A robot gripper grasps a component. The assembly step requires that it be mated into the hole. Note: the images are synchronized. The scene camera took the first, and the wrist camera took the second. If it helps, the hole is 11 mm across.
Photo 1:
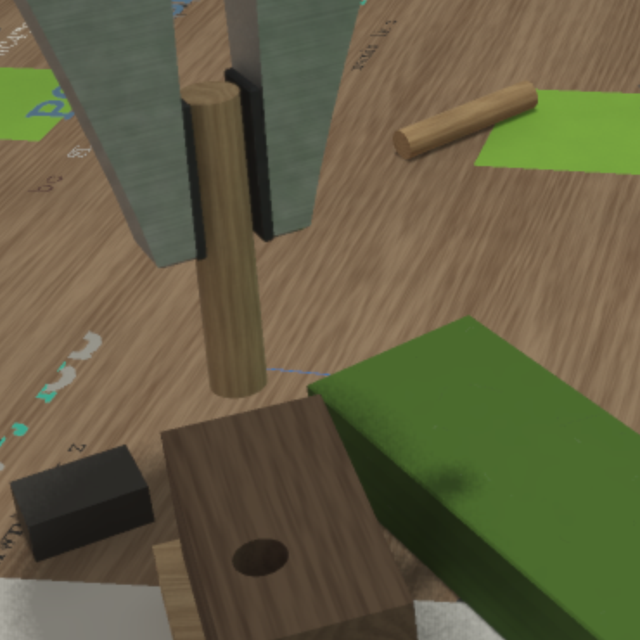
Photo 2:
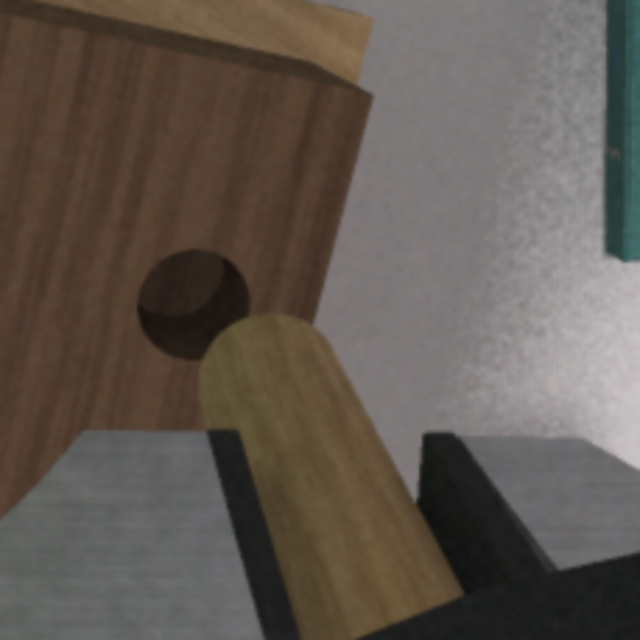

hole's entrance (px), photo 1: (260, 557)
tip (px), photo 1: (238, 382)
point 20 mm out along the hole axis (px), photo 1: (247, 472)
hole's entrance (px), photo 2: (193, 305)
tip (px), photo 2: (269, 382)
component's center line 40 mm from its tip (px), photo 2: (353, 602)
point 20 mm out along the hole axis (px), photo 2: (221, 357)
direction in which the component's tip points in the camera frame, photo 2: [0.00, -0.32, 0.95]
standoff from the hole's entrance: 42.6 mm
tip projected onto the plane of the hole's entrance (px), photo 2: (198, 264)
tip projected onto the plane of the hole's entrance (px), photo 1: (267, 569)
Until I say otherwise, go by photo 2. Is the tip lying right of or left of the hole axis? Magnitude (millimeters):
right, 0.4 mm
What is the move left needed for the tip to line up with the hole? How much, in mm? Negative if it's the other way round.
+0.4
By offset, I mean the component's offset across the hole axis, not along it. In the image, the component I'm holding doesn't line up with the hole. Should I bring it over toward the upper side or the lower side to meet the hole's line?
lower
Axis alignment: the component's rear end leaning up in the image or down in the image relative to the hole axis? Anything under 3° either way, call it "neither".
neither
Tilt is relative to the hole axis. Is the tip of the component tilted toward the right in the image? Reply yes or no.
yes
